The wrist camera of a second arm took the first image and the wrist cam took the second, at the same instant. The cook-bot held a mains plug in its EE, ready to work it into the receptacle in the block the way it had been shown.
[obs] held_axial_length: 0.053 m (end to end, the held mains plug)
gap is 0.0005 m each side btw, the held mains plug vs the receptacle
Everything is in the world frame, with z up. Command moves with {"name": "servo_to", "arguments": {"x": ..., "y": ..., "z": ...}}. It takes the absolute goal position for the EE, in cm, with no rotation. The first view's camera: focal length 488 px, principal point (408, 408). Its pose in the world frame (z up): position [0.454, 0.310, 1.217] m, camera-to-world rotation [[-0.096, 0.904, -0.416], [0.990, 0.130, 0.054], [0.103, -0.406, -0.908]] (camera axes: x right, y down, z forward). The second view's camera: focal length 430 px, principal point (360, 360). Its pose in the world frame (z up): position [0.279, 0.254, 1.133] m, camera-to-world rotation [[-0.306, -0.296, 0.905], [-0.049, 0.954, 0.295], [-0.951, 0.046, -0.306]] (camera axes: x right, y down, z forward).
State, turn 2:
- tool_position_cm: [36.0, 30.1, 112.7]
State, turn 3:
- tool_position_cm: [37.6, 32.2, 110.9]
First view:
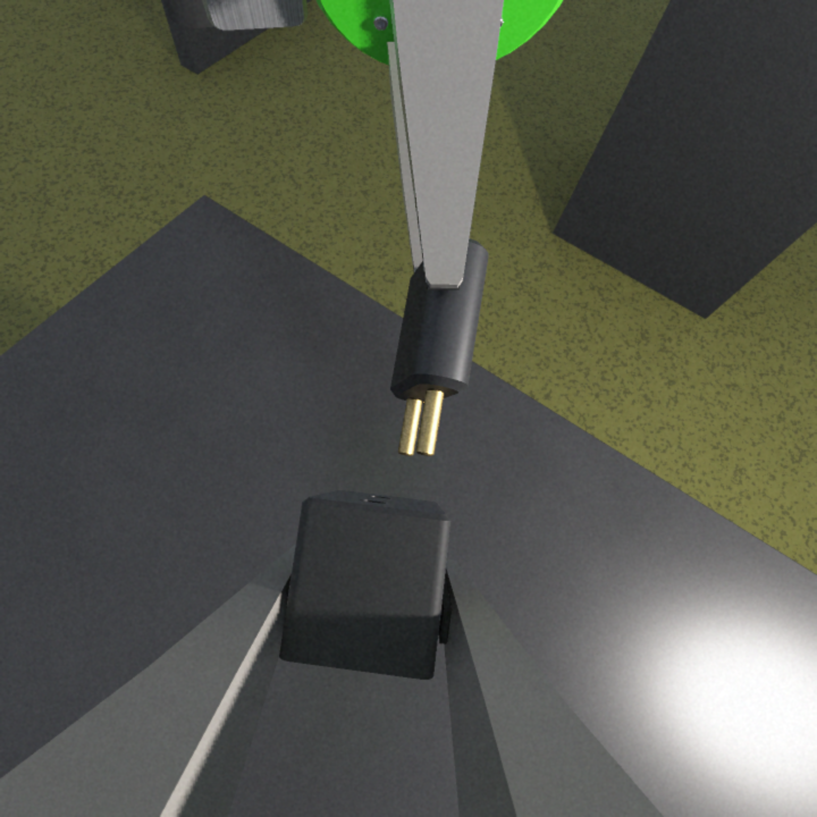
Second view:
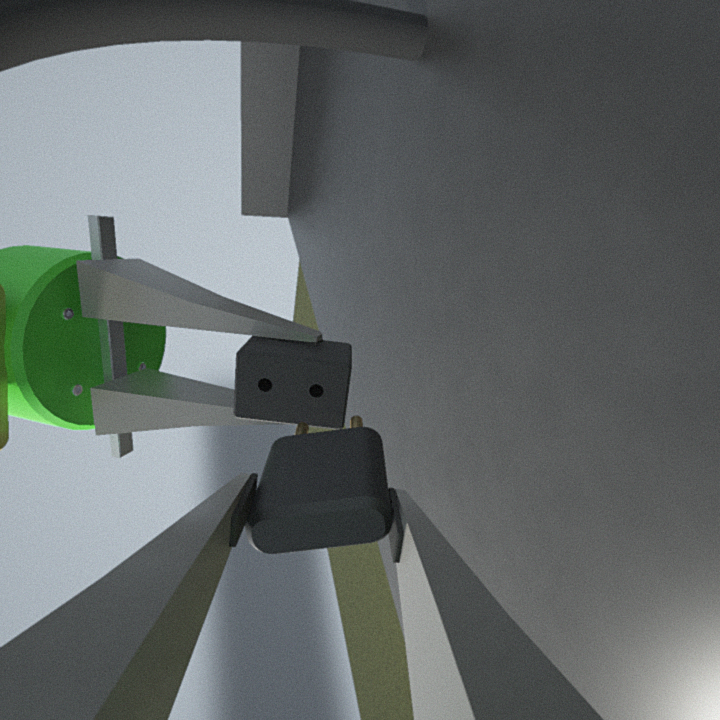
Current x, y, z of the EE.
[37.6, 32.2, 110.9]
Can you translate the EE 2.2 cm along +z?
{"name": "servo_to", "arguments": {"x": 37.6, "y": 32.2, "z": 113.1}}
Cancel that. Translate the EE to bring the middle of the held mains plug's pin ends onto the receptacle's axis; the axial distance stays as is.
{"name": "servo_to", "arguments": {"x": 38.0, "y": 31.4, "z": 112.4}}
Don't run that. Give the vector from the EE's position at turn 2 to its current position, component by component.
[1.6, 2.1, -1.8]
